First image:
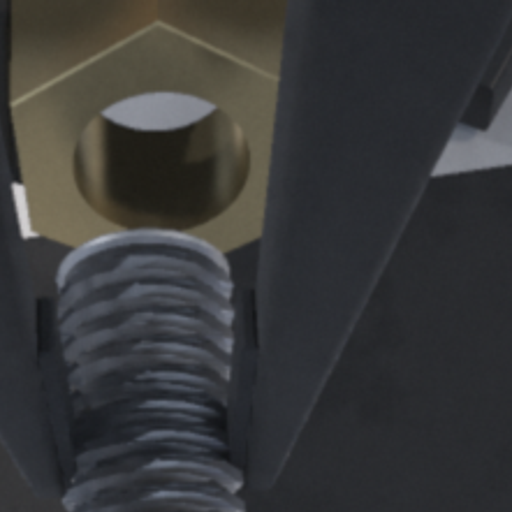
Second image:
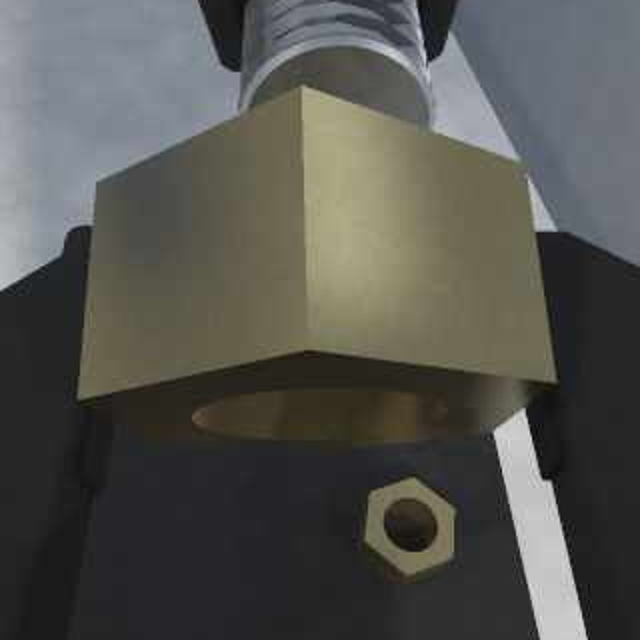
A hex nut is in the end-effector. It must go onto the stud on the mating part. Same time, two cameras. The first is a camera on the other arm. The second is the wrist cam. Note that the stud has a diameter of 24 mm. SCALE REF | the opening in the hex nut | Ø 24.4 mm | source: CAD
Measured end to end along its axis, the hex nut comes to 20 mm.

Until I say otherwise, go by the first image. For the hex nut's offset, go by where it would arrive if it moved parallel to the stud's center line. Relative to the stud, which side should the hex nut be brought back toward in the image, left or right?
Left
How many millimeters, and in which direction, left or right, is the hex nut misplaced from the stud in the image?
3.1 mm, right
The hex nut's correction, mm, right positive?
-3.1 mm
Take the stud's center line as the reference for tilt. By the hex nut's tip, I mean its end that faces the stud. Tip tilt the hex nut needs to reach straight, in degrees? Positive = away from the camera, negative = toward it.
+14°
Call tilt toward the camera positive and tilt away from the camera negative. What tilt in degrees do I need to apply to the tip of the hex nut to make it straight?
-14°
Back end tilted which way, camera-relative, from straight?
Away from the camera.
